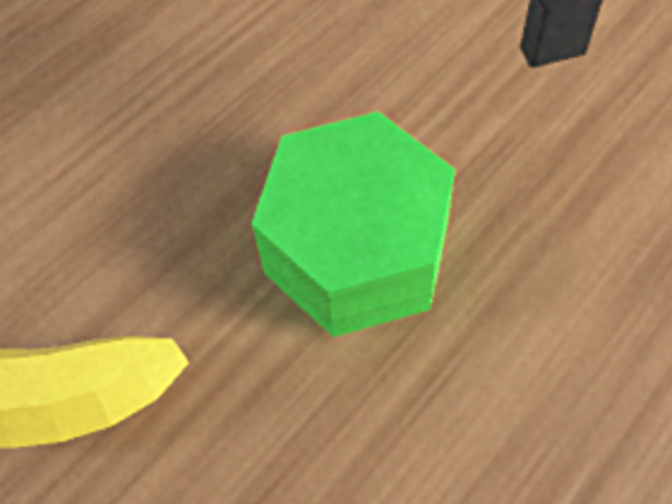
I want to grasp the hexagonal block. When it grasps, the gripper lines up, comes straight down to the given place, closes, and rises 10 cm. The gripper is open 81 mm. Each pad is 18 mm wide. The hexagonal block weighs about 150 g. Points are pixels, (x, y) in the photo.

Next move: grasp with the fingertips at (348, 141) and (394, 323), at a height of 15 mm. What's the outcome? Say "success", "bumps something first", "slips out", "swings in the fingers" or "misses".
success
